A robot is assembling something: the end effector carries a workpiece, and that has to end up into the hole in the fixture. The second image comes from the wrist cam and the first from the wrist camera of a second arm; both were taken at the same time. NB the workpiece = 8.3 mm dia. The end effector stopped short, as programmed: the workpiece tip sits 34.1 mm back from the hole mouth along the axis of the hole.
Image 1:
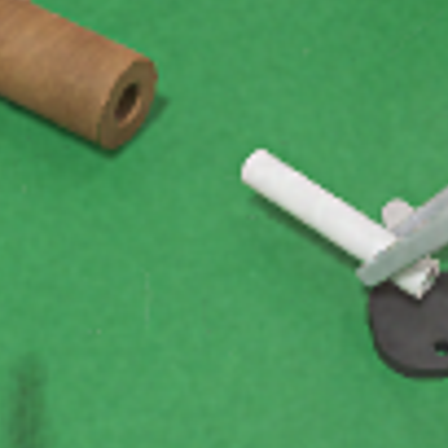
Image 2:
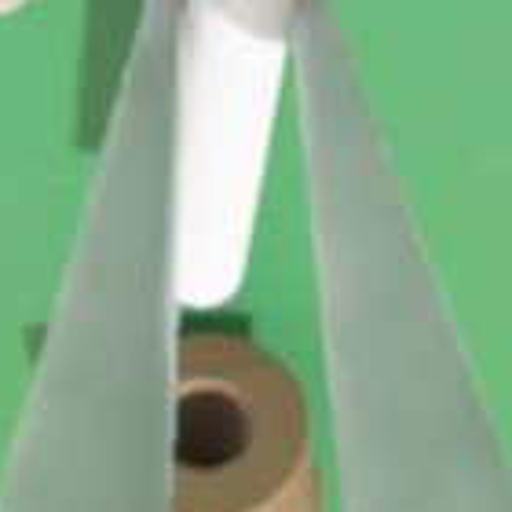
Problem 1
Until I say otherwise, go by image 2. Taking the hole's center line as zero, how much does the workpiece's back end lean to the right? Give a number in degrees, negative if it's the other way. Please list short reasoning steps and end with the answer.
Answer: Leading end at [198, 267]
30 mm back along its center line: [229, 72]
If it were straight, that would be at [183, 80]
The difference has a component of 46.3 px to the right
At about 11.95 px/mm, that's 46.3 / 11.95 = 3.9 mm
Its back end leans asin(3.9 / 30) = 7° that way, so its leading end points to the left
Final answer: 7

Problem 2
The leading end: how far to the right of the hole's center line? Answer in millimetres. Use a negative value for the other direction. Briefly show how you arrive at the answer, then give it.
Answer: Leading end at [198, 267], hole at [204, 424]
Gap along the axis ≈ 34.1 mm
Pushed straight in, it lands at [210, 428]
Its miss has a component of 5.9 px to the right
Scale that way ≈ 9.08 px/mm
Offset = 5.9 / 9.08 = 0.6 mm
Final answer: 0.6
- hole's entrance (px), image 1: [129, 104]
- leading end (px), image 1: [252, 166]
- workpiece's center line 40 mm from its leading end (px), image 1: [400, 262]
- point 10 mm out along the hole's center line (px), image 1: [164, 121]
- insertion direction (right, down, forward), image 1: [-0.81, -0.41, 0.42]
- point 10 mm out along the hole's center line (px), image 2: [200, 381]
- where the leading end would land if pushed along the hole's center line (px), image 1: [127, 103]
